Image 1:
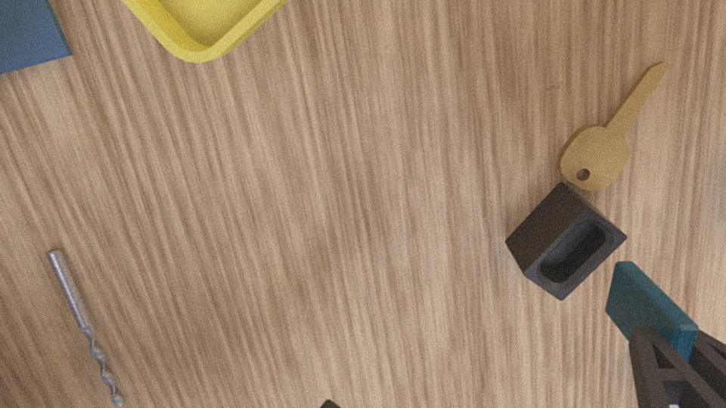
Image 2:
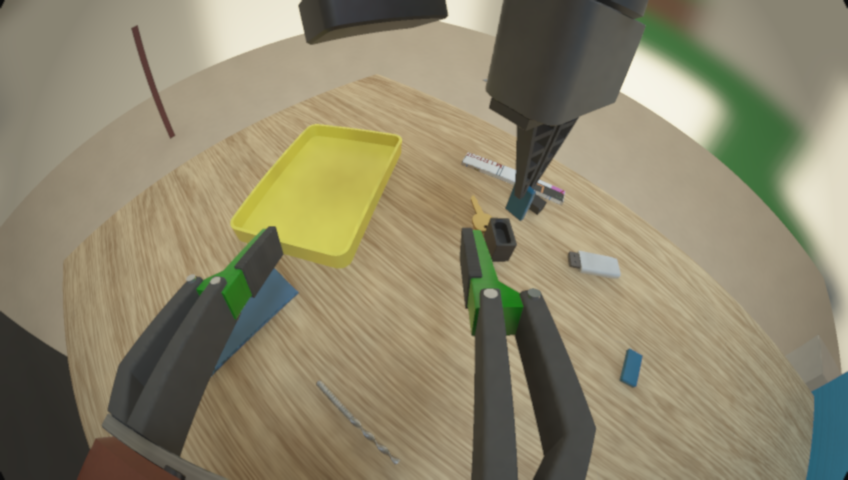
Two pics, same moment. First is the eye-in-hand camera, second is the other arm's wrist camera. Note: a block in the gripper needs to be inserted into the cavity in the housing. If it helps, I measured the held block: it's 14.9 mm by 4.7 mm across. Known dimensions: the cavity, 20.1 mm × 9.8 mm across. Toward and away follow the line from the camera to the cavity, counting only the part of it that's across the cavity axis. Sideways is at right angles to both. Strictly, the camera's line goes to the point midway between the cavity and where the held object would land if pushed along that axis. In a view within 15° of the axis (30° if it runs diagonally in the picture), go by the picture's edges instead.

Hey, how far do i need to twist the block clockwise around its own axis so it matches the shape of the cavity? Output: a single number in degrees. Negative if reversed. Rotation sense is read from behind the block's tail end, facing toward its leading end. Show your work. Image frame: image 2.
Across its leading end, its midline runs from (506,208) to (520,220)
Matched to the cavity, that would run from (511,207) to (516,221)
So it's rolled about 36° counterclockwise
Final answer: 36

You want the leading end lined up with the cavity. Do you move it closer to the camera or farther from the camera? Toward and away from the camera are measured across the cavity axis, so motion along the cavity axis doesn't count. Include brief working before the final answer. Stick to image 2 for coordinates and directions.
Image 2: leading end at (513,214), cavity at (503,231)
Image 1: leading end at (617,285), cavity at (574,256)
Let g be the gap along the axis, d the offset away from image 2's camera, and s the offset to the right in image 2
s ≈ 2.0 mm
In image 2 it looks 13.7 mm out along the axis: 0.69 g + 0.72 d = 13.7
In image 1 it looks 3.5 mm across the axis (right is positive): 0.95 d - 0.32 s = 3.5
Solving: g = 15.3 mm, d = 4.4 mm
Final answer: Closer
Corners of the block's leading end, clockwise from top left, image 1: (616,262), (629,262), (618,308), (606,308)
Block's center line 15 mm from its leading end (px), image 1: (649,321)
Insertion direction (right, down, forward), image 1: [0.00, -0.38, 0.92]
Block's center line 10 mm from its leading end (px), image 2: (518,204)
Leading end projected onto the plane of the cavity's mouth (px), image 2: (507,228)
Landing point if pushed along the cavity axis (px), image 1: (591,256)

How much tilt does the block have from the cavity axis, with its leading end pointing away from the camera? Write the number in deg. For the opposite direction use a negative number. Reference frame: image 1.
0
